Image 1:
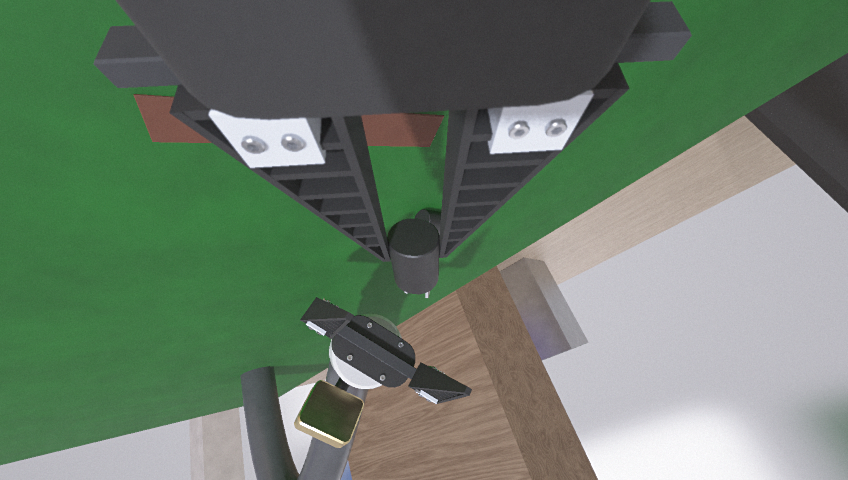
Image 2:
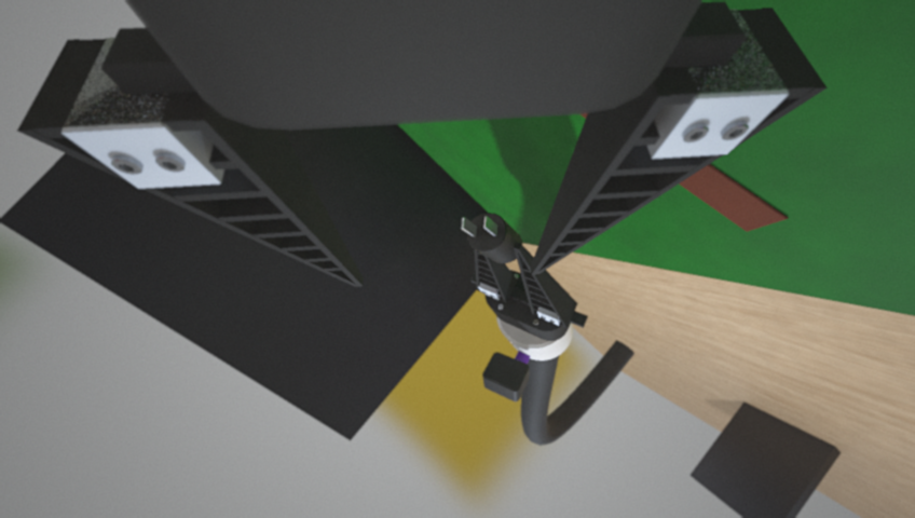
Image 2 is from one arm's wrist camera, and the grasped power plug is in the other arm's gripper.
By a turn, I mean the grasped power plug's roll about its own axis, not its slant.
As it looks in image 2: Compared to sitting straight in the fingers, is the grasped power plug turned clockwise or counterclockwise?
counterclockwise
